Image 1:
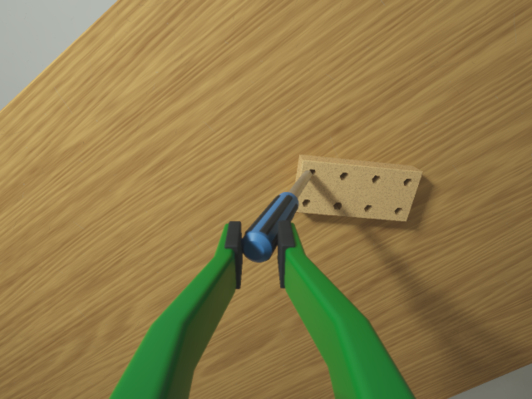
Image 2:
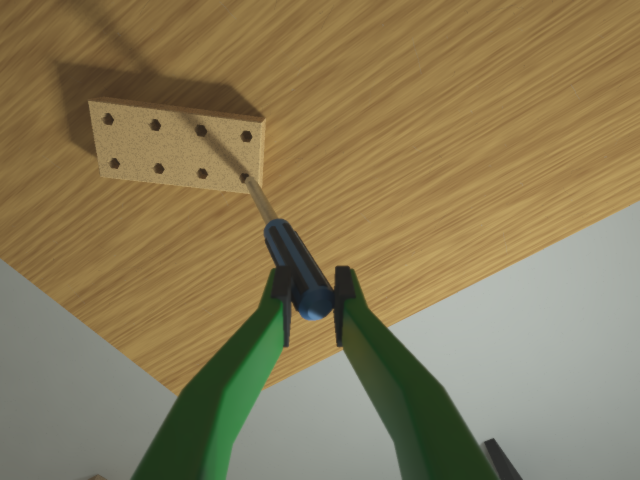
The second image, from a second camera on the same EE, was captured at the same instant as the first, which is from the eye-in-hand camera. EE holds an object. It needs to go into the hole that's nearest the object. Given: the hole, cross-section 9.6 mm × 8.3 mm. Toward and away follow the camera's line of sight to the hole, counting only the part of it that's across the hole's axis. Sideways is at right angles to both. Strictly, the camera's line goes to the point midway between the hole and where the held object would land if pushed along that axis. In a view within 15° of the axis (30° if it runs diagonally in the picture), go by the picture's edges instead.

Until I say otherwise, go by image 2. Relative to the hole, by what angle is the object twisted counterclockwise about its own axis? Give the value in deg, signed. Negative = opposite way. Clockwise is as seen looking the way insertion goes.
6

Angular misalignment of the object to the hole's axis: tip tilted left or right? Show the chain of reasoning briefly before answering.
Tip at (250, 181)
50 mm back along its center line: (264, 207)
If it were straight, that would be at (237, 204)
The difference has a component of 24.6 px right
At about 1.59 px/mm, that's 24.6 / 1.59 = 15.5 mm
Its tail end leans asin(15.5 / 50) = 18° that way, so its tip points left
Final answer: left

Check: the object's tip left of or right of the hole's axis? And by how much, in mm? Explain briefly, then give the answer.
Tip at (250, 181), hole at (244, 178)
Gap along the axis ≈ 4.4 mm
Pushed straight in, it lands at (251, 179)
Its miss has a component of 5.9 px right
Scale that way ≈ 1.33 px/mm
Offset = 5.9 / 1.33 = 4.4 mm
Final answer: right, 4.4 mm
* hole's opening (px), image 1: (311, 173)
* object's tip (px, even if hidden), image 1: (307, 174)
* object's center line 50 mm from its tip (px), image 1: (297, 189)
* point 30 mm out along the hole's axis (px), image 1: (317, 183)
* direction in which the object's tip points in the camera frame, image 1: [0.30, -0.32, 0.90]
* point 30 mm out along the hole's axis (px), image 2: (237, 191)
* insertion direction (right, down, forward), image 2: [-0.02, -0.46, 0.89]
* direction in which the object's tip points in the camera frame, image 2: [-0.35, -0.48, 0.81]
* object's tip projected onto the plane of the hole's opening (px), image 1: (307, 172)

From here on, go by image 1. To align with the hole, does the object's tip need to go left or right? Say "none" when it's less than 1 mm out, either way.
right

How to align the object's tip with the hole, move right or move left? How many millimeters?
right, 3.8 mm
